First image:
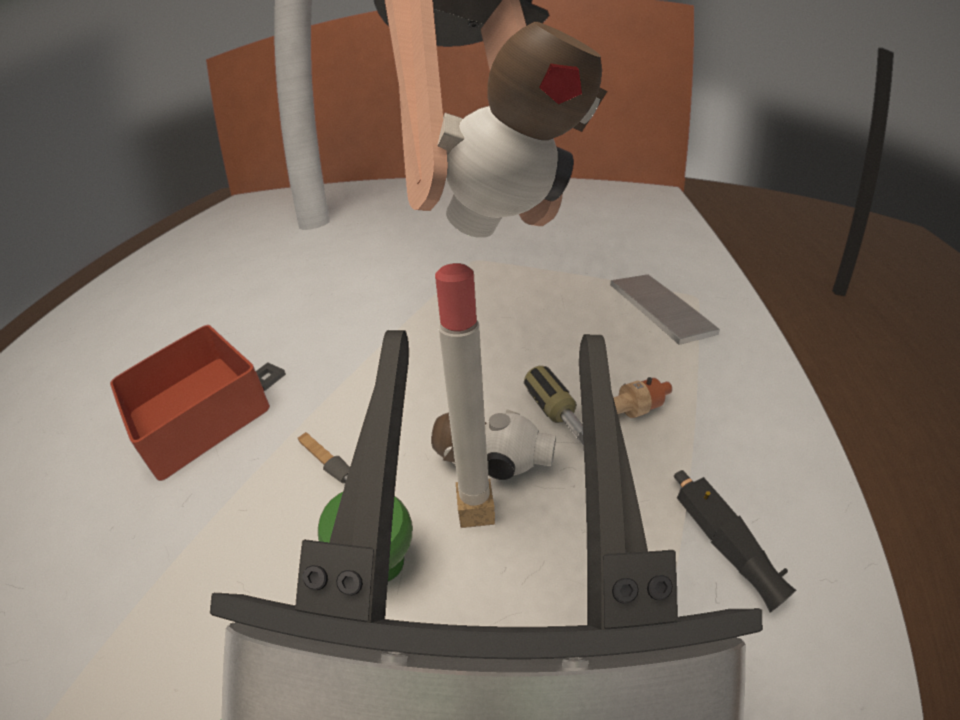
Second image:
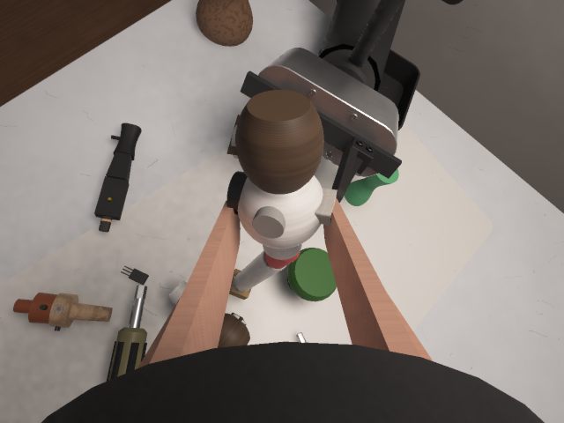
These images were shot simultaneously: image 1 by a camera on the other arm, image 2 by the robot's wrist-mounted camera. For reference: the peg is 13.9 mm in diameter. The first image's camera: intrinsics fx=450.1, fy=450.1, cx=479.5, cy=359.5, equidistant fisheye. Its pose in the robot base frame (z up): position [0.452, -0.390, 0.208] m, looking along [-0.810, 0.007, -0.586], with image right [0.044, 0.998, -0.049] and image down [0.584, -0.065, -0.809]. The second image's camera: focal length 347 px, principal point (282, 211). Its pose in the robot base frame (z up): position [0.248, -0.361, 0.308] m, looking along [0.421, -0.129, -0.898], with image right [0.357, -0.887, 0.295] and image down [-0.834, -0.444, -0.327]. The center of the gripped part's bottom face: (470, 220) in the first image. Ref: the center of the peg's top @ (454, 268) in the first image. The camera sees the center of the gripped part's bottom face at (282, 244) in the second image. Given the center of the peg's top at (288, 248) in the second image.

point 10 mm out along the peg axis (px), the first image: (451, 242)
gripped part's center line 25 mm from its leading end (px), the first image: (500, 162)
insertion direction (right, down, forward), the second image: [-0.29, 0.33, 0.90]
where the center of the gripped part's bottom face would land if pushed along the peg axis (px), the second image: (273, 251)
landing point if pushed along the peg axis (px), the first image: (472, 261)
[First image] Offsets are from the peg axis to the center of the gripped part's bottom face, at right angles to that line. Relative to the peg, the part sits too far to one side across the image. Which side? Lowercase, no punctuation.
right
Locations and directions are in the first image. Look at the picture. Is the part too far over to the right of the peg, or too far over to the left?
right
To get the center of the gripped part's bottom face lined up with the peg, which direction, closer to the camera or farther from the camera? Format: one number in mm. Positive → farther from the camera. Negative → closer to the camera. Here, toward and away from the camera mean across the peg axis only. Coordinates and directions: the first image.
-5.3
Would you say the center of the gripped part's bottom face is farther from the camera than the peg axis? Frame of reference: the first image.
yes
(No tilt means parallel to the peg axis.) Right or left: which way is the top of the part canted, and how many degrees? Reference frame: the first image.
Right, 24 degrees
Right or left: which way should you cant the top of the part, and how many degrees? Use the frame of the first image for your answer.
Left, 24 degrees
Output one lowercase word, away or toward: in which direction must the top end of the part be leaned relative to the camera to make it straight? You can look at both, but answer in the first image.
away
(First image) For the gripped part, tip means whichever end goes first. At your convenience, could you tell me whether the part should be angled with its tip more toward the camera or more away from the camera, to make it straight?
Toward
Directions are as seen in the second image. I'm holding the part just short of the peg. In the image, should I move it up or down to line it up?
up
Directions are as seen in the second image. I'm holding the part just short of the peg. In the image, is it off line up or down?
down
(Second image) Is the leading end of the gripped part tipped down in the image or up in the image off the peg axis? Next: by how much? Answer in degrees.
25° down
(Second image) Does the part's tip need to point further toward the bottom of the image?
No
